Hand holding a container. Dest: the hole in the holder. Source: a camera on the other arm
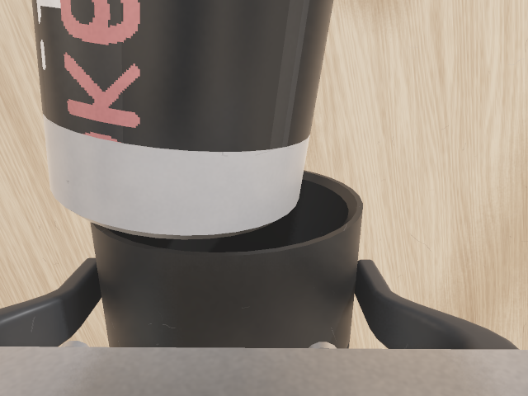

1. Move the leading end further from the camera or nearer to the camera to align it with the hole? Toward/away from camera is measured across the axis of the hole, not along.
Further
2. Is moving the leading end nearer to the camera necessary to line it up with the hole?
No
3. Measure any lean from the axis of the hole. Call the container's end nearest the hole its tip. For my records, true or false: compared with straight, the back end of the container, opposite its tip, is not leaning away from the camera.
True
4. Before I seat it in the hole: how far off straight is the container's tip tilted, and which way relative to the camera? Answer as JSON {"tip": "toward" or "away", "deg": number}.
{"tip": "away", "deg": 4.4}
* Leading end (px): x=182, y=185
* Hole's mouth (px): x=229, y=195
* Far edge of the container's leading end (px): x=186, y=154
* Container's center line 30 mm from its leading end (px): x=187, y=63
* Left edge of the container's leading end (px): x=66, y=178
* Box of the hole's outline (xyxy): [104, 166, 348, 247]
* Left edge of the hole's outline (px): x=107, y=200
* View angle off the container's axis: 68.3°
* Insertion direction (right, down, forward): [0.00, 0.94, 0.33]
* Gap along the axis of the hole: 4.0 mm
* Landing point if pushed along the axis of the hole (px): x=183, y=200
